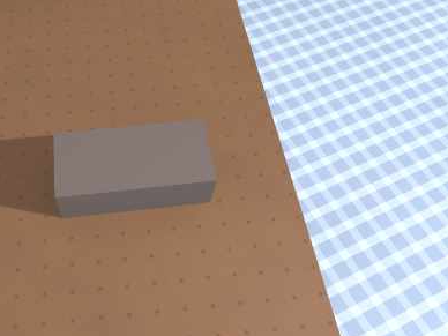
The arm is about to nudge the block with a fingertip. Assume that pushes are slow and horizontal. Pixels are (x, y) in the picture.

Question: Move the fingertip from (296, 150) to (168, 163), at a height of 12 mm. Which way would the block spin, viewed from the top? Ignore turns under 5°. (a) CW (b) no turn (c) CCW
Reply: b
